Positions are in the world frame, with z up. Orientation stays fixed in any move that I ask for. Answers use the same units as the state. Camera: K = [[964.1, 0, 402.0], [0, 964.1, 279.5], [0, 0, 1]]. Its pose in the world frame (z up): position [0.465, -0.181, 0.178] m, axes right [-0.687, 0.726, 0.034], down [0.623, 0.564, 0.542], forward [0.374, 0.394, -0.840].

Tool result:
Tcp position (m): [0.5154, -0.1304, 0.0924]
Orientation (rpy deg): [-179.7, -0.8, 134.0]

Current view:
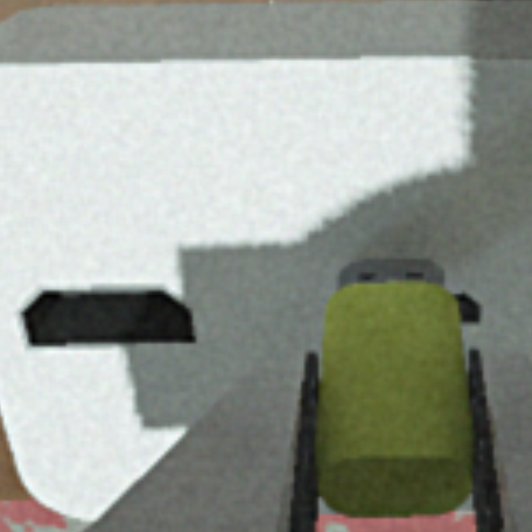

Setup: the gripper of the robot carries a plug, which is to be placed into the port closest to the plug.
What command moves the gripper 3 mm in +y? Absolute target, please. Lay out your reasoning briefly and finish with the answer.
Now at [0.5154, -0.1304, 0.0924]
Move by [0.0000, 0.0030, 0.0000]
x: 0.5154 + 0.0000 = 0.5154
y: -0.1304 + 0.0030 = -0.1274
z: 0.0924 + 0.0000 = 0.0924
So: [0.5154, -0.1274, 0.0924]
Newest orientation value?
[-179.7, -0.8, 134.0]
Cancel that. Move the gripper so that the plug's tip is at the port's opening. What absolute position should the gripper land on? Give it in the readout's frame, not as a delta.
[0.5169, -0.1219, 0.0912]
